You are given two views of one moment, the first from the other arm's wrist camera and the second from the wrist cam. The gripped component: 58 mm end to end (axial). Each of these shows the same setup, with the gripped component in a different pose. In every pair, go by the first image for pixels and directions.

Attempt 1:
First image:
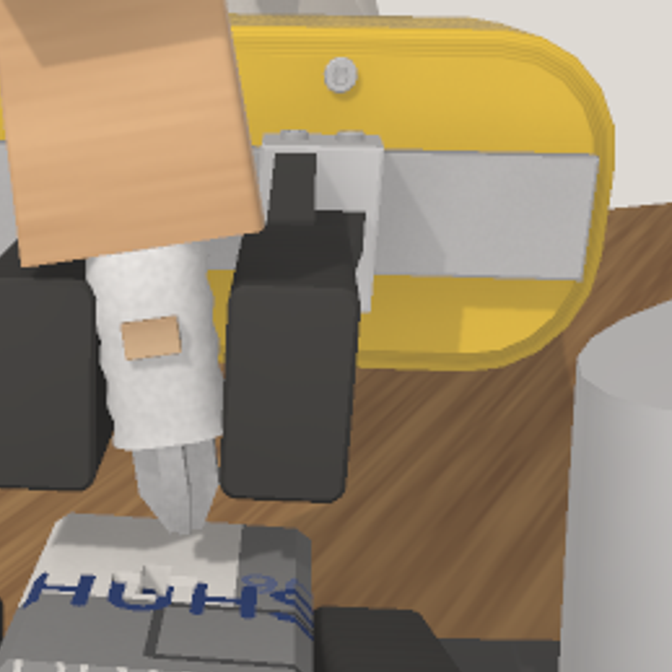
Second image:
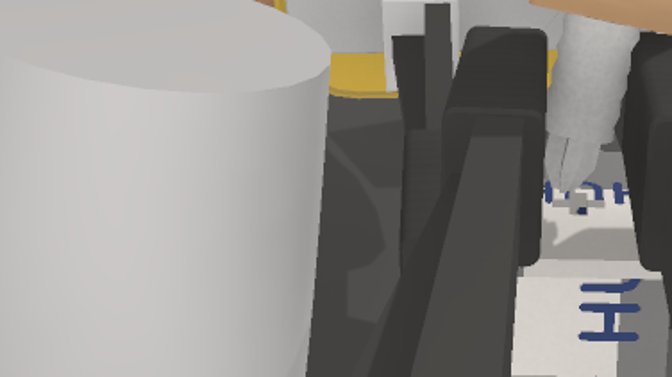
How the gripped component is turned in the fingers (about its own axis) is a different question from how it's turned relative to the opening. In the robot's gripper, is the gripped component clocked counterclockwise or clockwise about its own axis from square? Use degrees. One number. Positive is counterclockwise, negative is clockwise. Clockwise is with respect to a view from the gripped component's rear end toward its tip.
0.1
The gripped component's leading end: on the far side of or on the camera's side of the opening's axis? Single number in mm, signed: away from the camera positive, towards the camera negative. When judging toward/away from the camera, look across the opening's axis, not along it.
3.4
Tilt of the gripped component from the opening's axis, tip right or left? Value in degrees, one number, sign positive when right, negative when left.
11.3
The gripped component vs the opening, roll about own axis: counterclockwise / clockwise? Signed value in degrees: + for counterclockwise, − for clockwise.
0.0

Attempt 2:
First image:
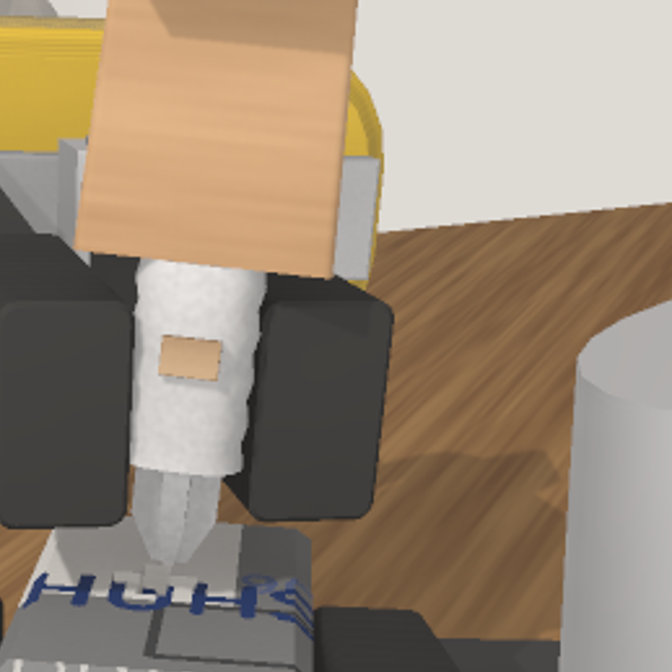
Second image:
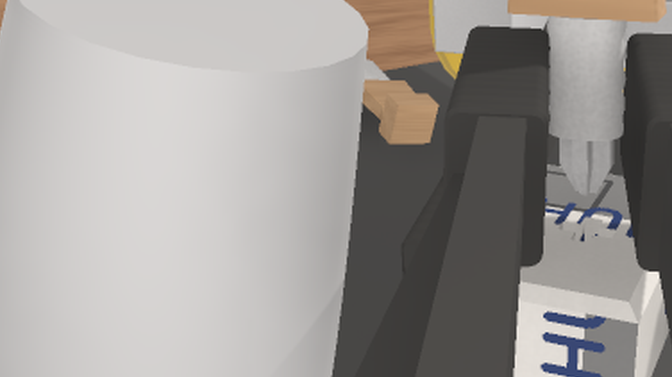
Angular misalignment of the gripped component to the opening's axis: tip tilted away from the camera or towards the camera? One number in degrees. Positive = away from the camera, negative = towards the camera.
0.3
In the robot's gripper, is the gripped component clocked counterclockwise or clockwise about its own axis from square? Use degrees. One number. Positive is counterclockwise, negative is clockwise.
-17.2
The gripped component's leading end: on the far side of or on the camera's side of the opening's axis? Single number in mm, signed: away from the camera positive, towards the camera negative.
-4.7
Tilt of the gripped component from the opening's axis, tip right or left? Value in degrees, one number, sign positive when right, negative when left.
-3.3
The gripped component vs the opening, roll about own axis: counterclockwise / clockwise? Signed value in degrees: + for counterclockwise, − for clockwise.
-0.1

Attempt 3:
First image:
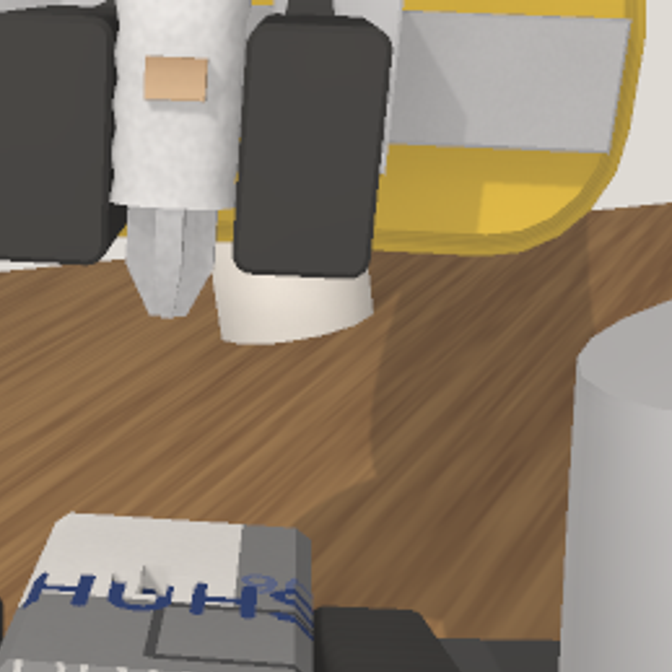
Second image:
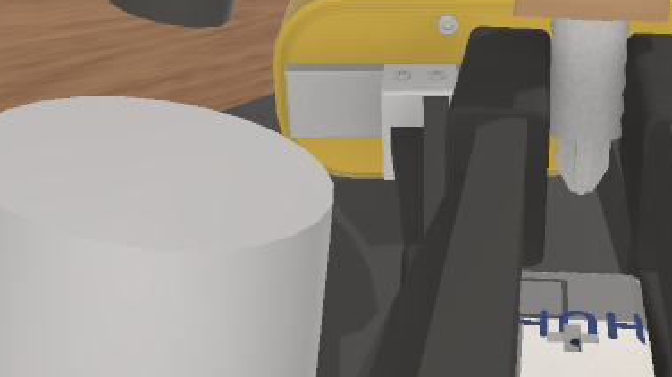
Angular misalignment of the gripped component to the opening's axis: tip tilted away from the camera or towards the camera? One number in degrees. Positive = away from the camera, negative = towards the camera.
0.0
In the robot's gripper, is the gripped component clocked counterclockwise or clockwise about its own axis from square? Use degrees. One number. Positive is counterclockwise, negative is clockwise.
0.0
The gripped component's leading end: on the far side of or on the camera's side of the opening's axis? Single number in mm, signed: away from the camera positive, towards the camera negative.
0.0
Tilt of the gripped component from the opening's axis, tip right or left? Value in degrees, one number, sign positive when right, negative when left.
0.0
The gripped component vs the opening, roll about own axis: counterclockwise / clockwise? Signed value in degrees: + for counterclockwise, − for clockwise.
0.0

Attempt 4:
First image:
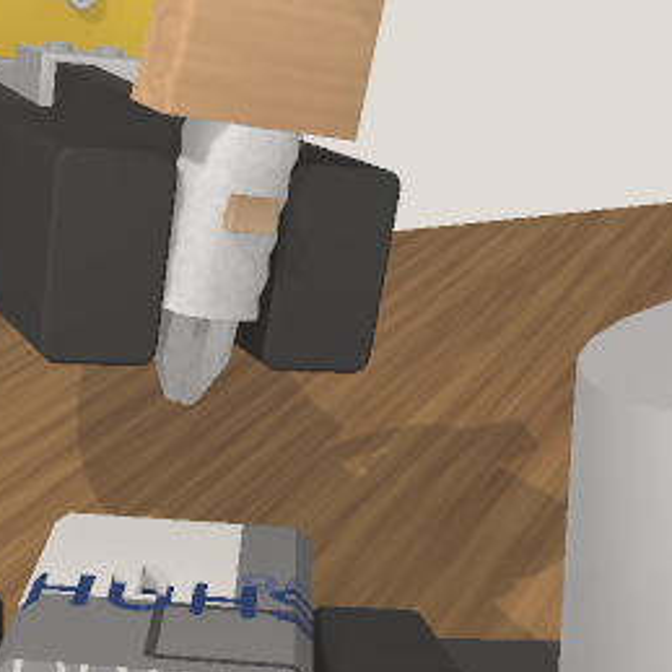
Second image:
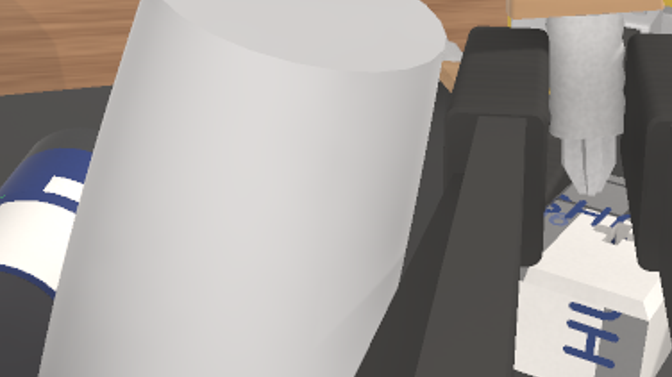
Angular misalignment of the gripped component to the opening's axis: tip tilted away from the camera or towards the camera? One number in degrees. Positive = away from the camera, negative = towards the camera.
2.6
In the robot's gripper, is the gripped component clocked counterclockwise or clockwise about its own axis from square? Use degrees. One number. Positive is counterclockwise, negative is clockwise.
10.4
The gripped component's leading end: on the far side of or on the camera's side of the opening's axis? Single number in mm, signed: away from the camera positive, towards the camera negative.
15.3
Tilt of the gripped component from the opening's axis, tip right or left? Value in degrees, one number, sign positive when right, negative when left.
-9.7
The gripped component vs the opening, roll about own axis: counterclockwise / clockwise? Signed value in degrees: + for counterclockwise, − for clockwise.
33.5

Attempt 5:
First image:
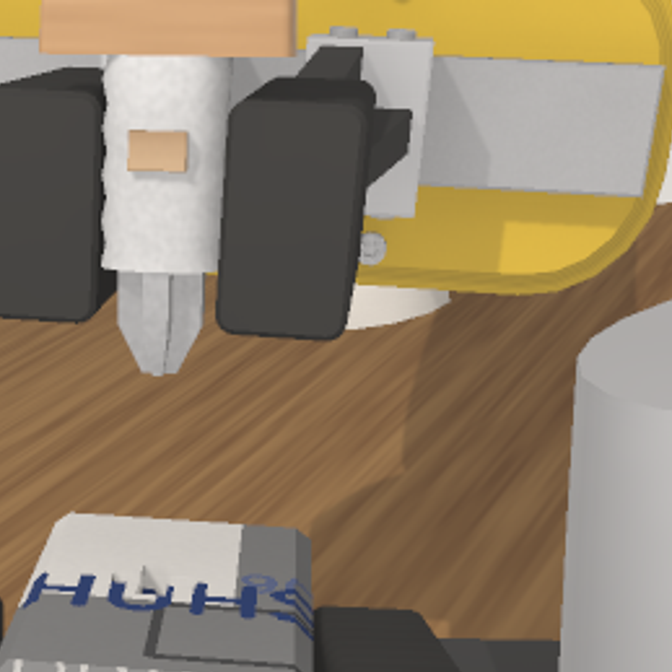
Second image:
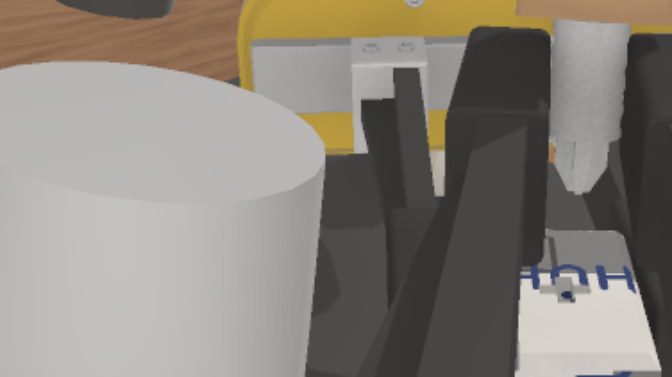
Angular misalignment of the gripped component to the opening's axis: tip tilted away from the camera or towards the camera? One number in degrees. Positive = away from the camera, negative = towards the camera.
-1.6
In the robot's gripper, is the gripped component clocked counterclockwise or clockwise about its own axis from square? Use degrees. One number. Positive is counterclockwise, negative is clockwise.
0.0
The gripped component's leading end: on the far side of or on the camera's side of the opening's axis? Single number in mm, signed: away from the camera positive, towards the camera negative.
4.0
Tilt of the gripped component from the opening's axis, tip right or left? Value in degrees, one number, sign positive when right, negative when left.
1.3
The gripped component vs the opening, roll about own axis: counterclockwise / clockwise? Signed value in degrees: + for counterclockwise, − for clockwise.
-3.7
